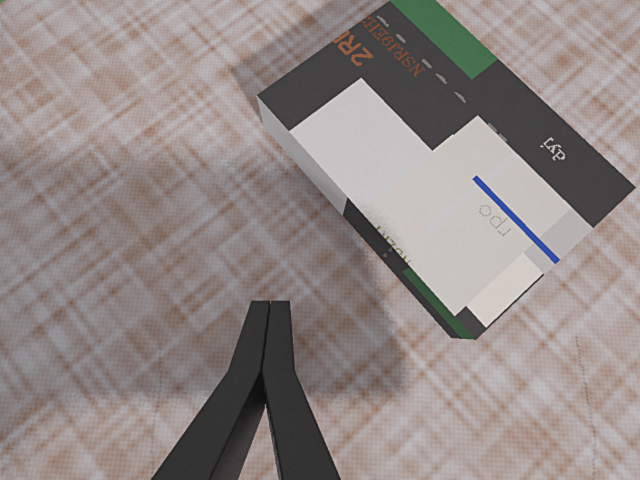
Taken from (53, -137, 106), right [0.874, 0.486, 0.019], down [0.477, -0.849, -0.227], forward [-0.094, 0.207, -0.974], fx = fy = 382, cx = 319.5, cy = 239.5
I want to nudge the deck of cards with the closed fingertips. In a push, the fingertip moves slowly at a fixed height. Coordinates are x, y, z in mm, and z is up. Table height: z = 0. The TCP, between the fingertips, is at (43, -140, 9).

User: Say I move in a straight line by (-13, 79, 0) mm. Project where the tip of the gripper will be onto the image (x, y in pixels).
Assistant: (373, 58)

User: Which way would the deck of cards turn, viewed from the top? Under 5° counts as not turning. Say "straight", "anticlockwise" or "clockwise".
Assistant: clockwise
